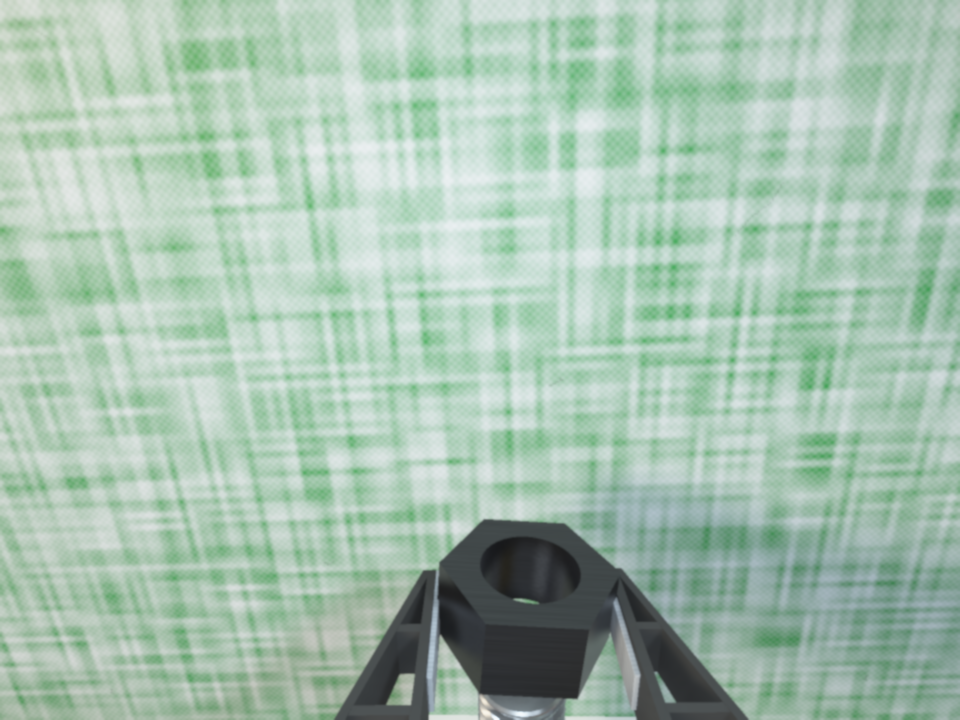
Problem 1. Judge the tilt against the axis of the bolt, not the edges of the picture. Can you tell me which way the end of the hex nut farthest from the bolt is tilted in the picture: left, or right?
Right
